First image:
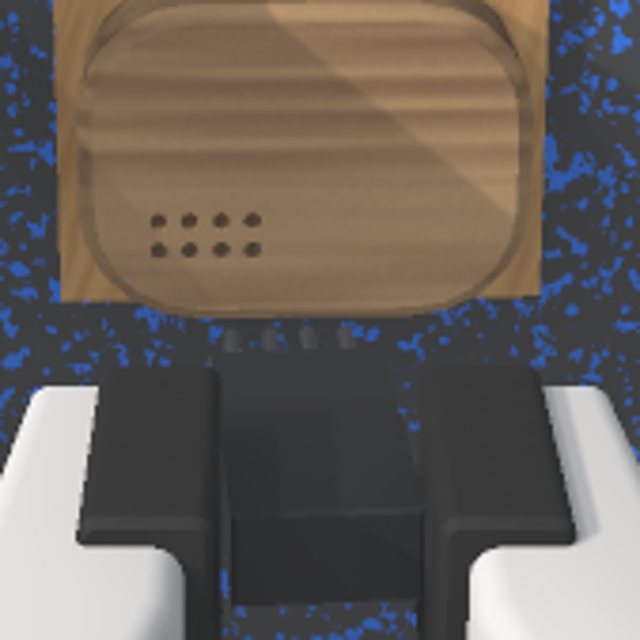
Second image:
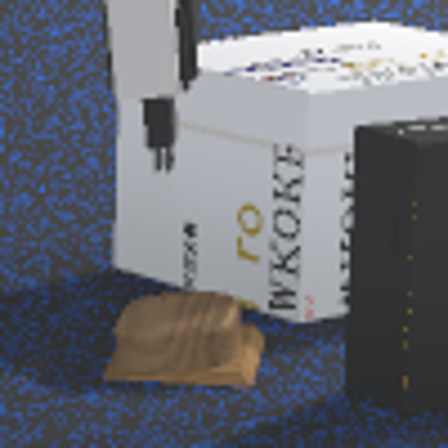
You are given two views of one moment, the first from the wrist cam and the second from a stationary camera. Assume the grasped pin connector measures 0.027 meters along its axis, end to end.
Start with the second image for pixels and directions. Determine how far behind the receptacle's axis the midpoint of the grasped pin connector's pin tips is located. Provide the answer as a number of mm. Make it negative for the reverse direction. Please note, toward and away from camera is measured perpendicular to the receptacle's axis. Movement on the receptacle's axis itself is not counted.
-6
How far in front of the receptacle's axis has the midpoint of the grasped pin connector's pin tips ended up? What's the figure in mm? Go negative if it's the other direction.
+6
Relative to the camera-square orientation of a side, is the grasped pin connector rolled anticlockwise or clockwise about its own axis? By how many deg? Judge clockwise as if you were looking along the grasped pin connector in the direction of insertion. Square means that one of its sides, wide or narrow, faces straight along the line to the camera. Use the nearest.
Can't tell exactly from this view: probably between 21 degrees clockwise and 35 degrees anticlockwise. I'd look again from closer, or from another side.
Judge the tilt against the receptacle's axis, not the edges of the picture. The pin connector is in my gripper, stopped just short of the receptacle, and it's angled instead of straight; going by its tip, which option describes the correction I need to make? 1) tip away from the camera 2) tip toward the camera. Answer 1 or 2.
2
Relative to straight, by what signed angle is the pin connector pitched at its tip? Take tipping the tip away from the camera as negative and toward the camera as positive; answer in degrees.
-3°
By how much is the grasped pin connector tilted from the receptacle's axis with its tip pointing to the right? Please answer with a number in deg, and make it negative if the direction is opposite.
+1
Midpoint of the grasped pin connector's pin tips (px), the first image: [288, 350]
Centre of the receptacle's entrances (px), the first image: [205, 236]
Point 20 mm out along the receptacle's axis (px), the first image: [206, 343]
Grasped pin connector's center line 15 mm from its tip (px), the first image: [308, 456]
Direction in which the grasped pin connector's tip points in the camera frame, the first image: [-0.08, -0.27, 0.96]
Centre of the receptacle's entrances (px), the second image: [155, 303]
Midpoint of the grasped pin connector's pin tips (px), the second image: [165, 168]
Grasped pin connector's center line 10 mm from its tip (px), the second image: [161, 125]
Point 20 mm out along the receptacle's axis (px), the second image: [148, 220]
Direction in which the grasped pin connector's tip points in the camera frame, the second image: [0.12, 0.97, 0.23]
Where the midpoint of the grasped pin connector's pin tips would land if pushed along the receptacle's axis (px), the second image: [177, 308]
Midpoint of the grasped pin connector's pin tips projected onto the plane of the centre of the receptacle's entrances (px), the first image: [274, 170]
